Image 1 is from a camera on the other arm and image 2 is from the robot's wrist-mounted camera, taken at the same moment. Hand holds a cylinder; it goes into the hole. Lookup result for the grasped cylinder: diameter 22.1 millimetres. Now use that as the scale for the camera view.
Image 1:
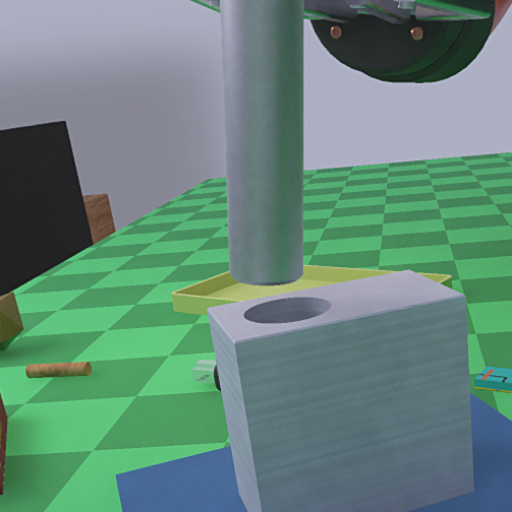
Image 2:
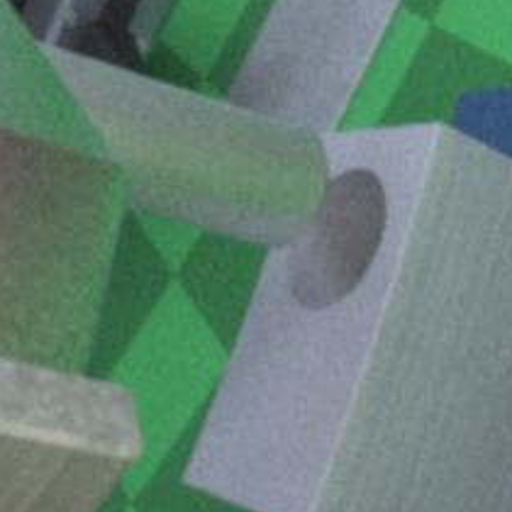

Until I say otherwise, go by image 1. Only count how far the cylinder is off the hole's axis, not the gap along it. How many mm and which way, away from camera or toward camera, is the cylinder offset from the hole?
1.4 mm toward the camera.
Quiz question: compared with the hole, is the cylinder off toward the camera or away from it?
Toward it
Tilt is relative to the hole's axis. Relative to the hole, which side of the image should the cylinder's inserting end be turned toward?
Right
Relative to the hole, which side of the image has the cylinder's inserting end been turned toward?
Left
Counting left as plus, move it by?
-4.9 mm
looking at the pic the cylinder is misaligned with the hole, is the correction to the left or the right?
to the right
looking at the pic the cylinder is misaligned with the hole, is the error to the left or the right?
to the left
